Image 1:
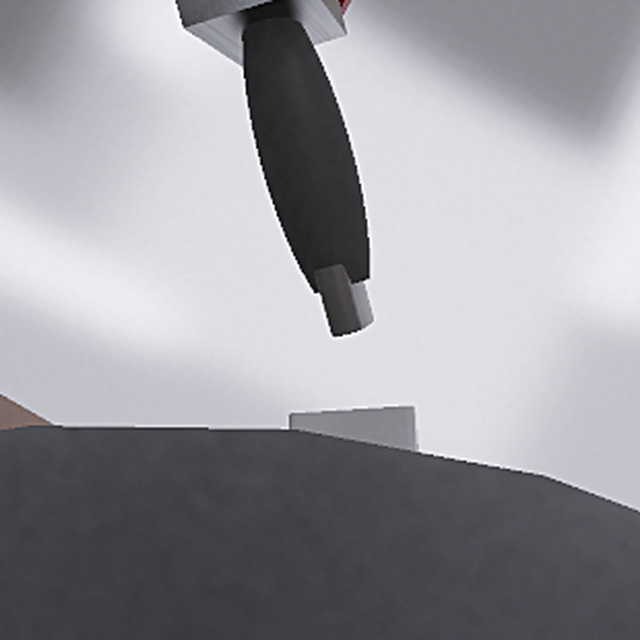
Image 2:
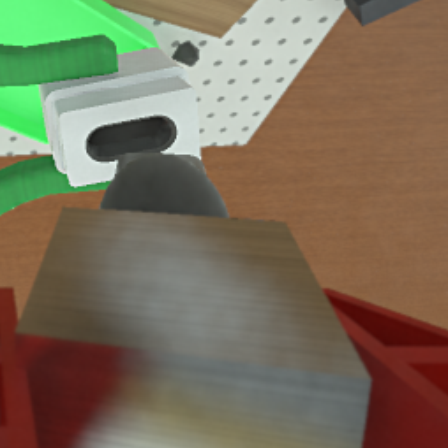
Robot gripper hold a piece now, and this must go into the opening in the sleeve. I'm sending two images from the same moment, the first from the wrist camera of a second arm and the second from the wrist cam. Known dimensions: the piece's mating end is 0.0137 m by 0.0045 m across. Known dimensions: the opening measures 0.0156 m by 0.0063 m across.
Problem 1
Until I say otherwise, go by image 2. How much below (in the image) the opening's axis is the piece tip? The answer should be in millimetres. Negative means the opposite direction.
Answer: -0.5
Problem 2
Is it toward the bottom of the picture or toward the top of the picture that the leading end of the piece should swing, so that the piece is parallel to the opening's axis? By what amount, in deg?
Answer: up, 7°
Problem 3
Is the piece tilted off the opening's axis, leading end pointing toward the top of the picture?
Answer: no
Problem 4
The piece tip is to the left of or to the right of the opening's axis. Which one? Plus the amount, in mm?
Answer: right, 1.6 mm
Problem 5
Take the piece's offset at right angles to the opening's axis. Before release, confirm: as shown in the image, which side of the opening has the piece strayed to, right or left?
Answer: Right
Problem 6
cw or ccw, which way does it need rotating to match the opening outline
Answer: ccw
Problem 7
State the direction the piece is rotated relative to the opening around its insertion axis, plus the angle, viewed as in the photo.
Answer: clockwise, 8°
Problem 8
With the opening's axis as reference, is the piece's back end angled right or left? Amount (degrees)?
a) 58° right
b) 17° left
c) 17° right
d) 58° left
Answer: b
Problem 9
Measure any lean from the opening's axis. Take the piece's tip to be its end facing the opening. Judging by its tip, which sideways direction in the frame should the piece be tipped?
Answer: Left
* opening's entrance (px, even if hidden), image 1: (359, 413)
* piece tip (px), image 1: (354, 329)
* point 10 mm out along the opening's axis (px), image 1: (355, 342)
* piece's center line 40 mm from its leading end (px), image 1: (275, 39)
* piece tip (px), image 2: (159, 165)
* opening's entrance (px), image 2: (130, 139)
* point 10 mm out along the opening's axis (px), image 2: (146, 162)
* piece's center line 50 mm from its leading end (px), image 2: (167, 343)
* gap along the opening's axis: 12.2 mm
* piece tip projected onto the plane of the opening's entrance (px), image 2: (139, 136)
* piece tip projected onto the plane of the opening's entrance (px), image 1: (359, 414)
